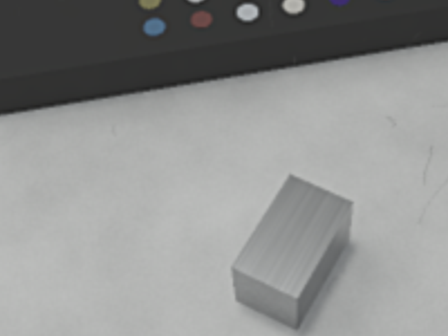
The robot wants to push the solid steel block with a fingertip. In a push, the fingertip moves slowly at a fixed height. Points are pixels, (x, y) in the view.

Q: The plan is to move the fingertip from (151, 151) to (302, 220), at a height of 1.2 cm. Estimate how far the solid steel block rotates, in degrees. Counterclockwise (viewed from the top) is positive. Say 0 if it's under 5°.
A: -25
